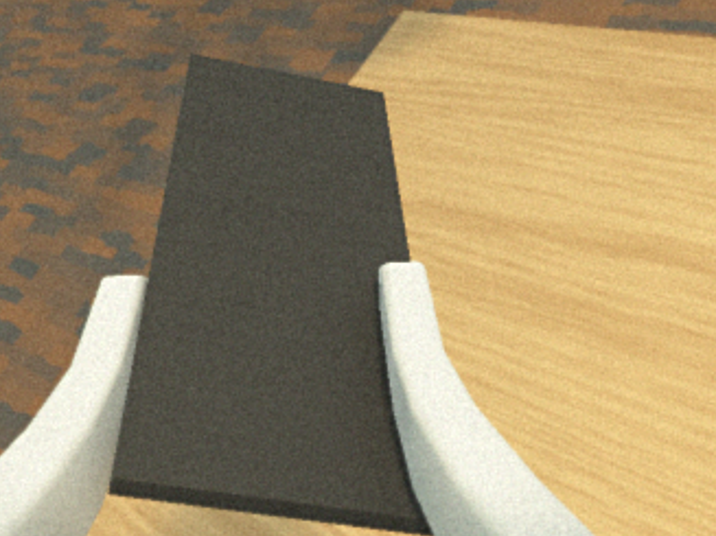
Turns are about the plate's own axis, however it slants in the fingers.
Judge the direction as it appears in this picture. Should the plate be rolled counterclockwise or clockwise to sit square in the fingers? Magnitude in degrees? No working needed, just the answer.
17° counterclockwise

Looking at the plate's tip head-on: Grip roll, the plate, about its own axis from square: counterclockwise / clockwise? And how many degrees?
17° counterclockwise

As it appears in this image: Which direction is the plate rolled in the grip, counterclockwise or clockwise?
Clockwise

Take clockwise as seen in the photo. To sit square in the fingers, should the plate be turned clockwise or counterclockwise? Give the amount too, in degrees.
17° counterclockwise
